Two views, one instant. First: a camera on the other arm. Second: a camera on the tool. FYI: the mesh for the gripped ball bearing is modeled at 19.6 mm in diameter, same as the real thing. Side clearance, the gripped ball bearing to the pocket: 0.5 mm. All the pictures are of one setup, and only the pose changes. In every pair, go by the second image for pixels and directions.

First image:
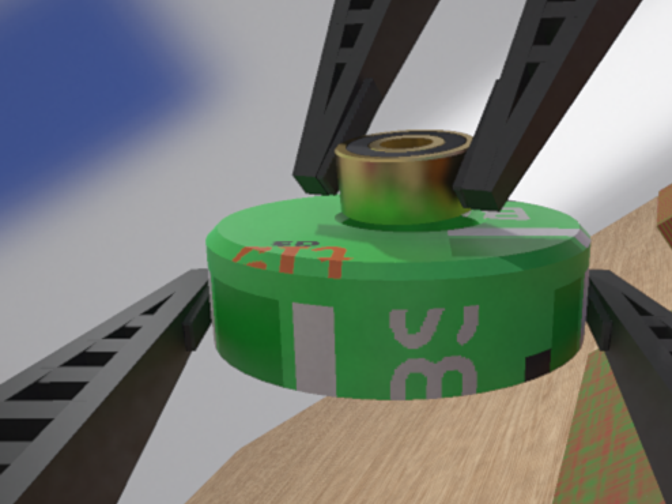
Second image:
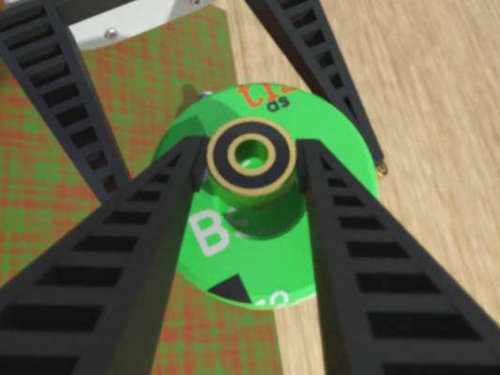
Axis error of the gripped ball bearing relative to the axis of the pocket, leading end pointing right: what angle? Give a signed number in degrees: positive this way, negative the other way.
0
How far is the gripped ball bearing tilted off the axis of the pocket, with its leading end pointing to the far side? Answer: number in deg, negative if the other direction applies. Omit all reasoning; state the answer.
-8
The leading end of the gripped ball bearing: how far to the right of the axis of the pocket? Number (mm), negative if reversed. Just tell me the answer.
-1.9
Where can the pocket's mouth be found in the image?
[260, 192]

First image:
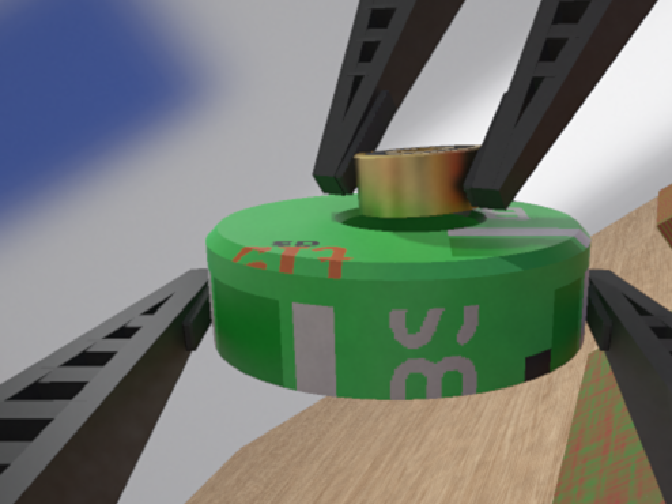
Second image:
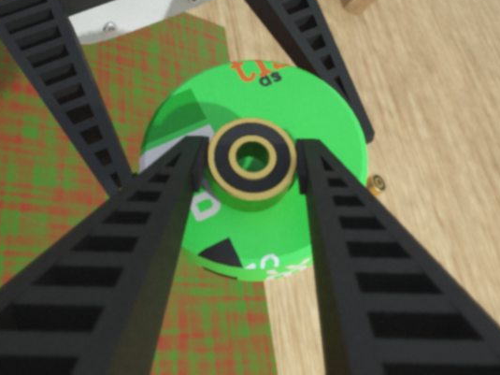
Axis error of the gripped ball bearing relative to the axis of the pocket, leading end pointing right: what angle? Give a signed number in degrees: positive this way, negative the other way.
-5
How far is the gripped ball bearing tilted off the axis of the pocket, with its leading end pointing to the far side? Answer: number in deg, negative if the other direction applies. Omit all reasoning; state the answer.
0
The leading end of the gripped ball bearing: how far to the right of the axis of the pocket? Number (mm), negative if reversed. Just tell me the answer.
-0.7
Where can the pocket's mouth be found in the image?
[252, 160]

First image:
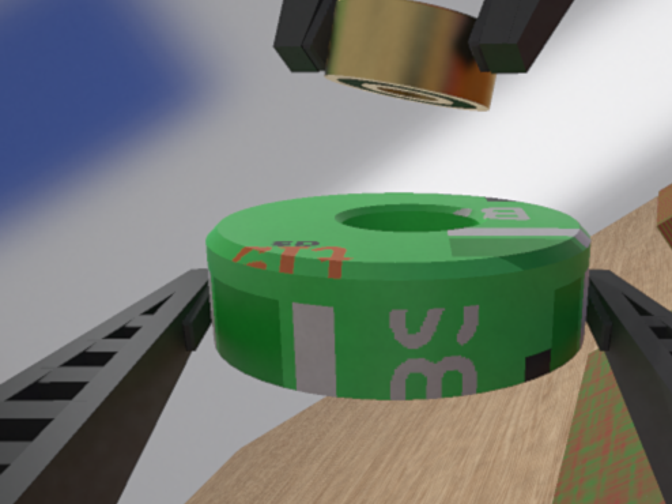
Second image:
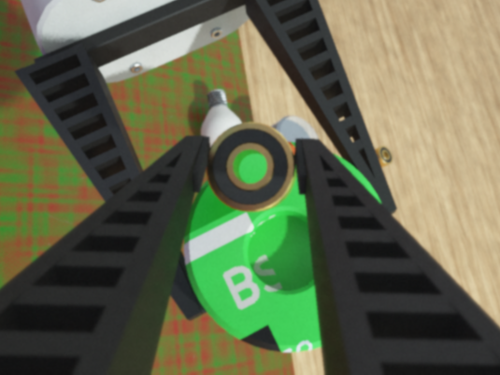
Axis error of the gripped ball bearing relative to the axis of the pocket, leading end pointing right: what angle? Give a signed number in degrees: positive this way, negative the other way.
7
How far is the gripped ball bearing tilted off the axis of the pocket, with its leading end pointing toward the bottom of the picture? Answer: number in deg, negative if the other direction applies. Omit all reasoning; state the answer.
-10
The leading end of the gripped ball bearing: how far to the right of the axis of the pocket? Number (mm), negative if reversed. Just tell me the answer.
-8.2
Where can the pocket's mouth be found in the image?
[286, 249]

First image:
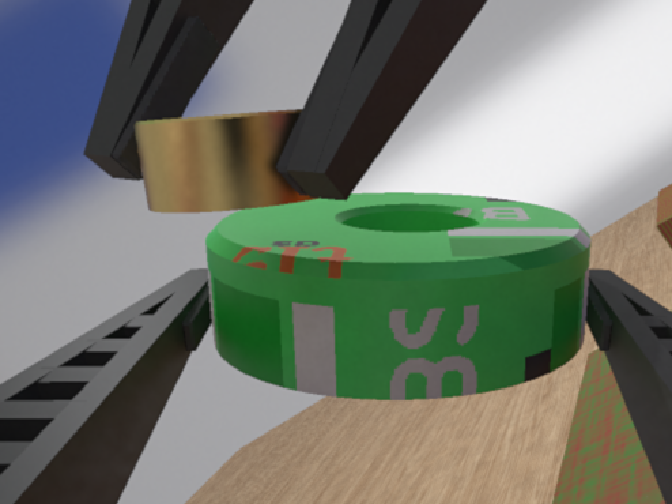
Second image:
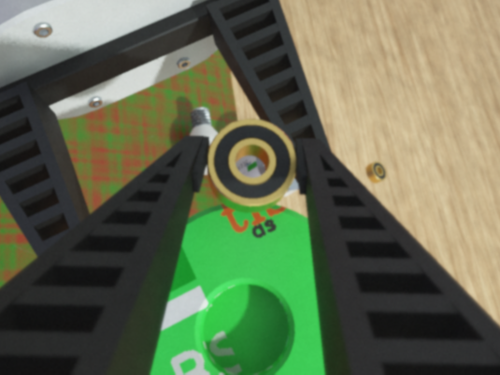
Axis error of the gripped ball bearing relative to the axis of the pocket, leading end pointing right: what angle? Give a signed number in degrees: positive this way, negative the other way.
-5
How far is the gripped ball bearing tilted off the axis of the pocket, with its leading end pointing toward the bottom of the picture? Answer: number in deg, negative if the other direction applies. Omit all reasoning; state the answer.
0
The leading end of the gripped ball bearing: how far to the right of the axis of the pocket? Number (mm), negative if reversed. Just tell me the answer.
0.8
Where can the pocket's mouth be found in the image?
[245, 330]
